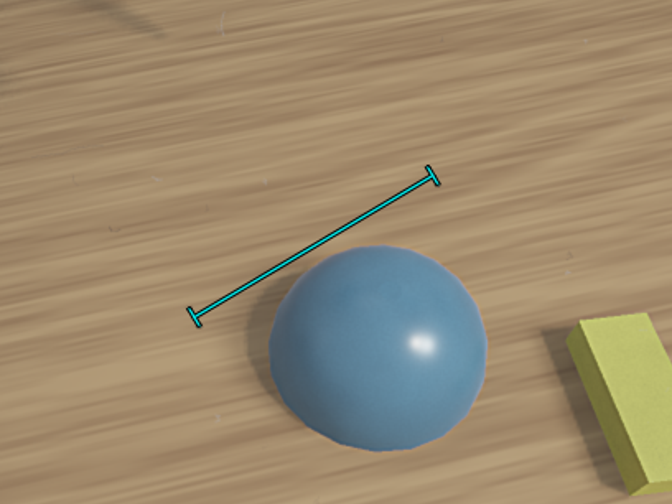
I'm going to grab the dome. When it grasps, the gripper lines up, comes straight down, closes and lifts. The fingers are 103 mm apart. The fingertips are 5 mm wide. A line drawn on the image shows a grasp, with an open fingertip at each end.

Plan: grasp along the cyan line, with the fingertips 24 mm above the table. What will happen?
The fingers miss it, and close on air.
